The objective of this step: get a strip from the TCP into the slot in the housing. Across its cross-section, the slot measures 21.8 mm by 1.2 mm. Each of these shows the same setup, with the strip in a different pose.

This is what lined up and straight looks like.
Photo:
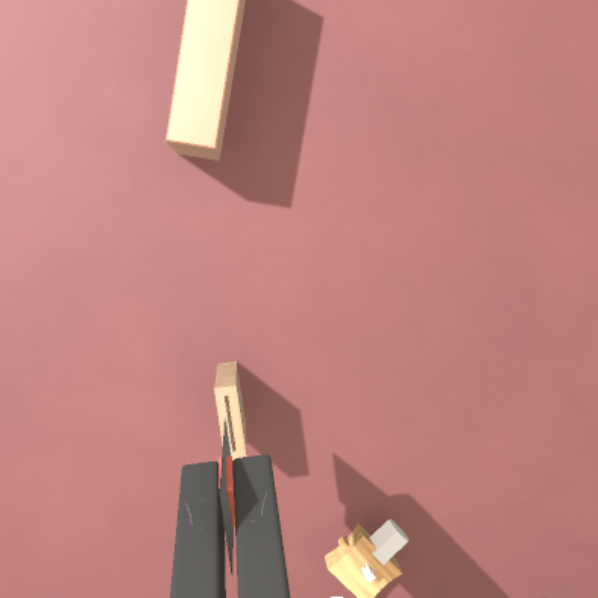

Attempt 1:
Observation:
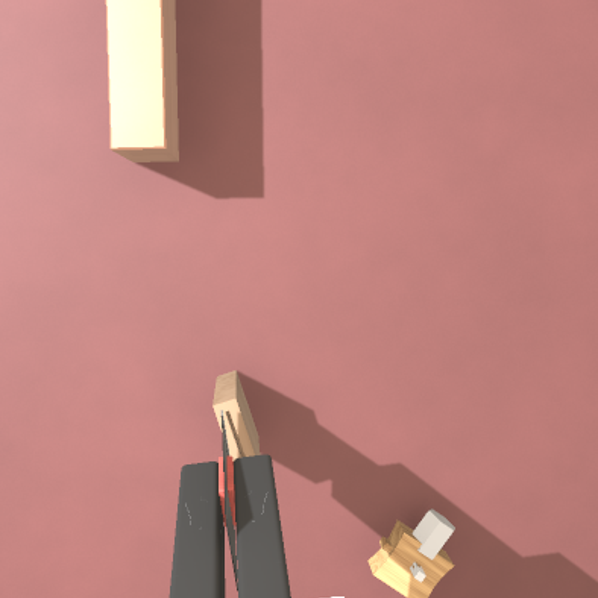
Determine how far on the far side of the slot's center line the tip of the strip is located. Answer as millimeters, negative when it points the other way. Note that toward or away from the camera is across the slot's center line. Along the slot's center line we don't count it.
-3
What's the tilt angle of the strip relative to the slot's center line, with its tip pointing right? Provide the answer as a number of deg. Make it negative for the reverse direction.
-3
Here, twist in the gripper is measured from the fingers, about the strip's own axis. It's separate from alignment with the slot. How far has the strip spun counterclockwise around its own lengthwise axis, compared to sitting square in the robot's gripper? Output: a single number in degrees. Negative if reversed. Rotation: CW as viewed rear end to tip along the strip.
0
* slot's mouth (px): (237, 440)

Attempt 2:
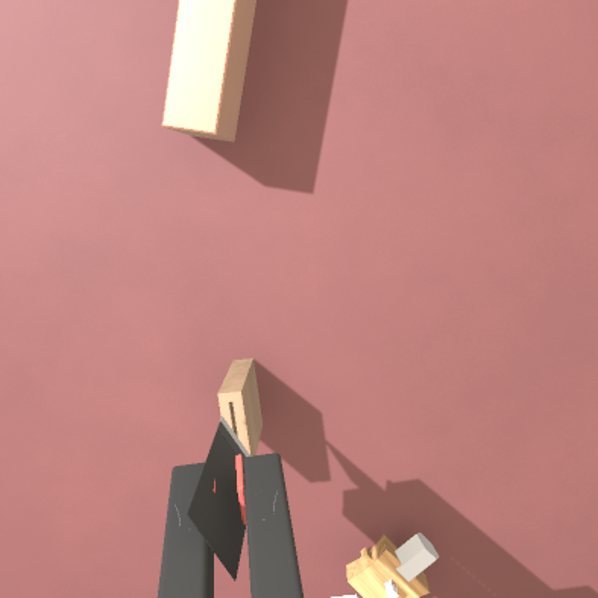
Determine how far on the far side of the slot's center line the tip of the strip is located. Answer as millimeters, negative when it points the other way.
-1
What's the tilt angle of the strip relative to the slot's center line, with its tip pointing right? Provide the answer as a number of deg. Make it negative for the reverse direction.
-1
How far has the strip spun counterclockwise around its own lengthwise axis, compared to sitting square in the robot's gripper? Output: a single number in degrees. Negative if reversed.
27
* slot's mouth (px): (235, 431)

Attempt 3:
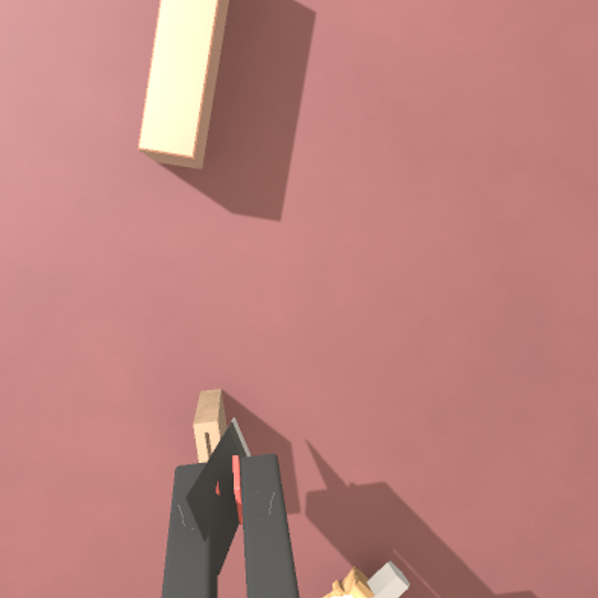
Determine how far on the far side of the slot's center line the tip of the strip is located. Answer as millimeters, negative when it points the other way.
-7
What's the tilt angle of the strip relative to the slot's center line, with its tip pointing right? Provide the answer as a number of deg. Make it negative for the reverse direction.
11
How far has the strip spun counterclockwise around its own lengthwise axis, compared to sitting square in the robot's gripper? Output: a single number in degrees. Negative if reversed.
15
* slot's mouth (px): (211, 463)

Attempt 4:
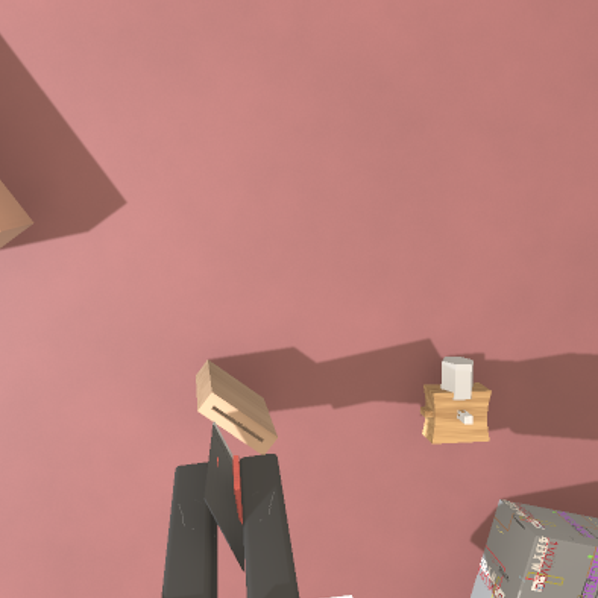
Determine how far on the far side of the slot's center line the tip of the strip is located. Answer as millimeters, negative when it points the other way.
5
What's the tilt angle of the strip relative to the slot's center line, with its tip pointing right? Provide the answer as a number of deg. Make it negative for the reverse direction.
4
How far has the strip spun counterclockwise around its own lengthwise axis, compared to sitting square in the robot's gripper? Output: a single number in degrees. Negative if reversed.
19
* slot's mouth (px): (238, 424)

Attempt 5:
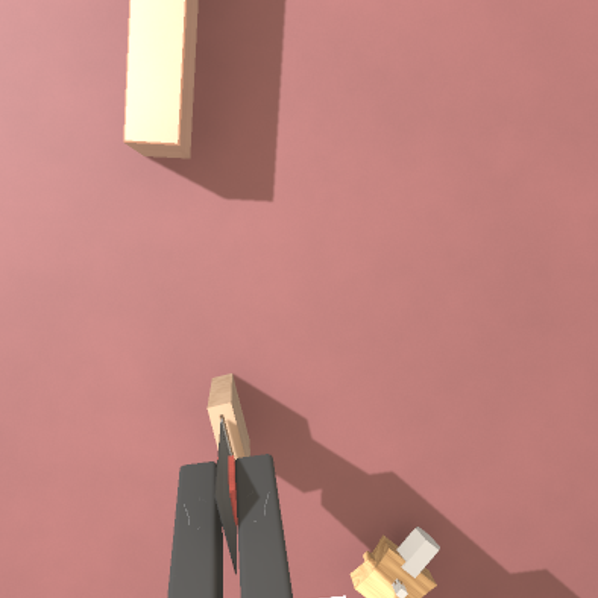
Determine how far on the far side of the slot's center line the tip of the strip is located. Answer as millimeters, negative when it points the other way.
0
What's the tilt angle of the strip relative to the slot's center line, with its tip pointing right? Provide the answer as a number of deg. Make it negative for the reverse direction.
0
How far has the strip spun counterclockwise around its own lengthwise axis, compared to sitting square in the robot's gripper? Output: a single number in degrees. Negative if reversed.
6
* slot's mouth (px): (229, 445)

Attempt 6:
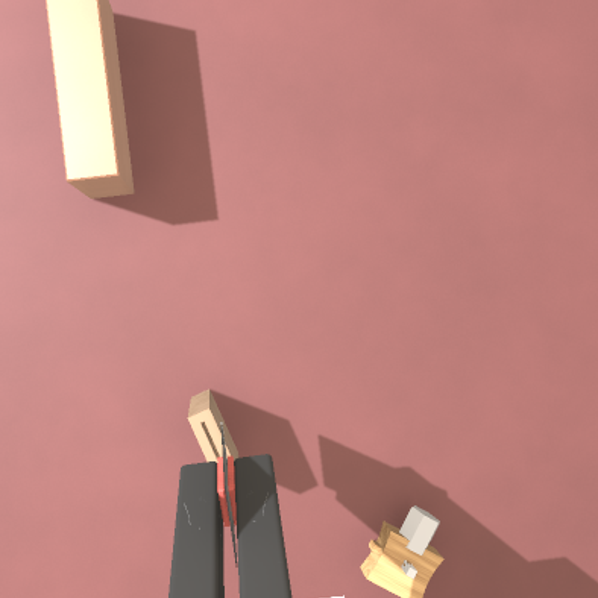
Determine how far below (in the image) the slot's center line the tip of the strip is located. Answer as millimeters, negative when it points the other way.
-2
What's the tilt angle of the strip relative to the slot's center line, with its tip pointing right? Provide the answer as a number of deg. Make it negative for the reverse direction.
0
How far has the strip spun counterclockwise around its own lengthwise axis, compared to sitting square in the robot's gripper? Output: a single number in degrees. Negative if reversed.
0
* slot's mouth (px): (215, 450)
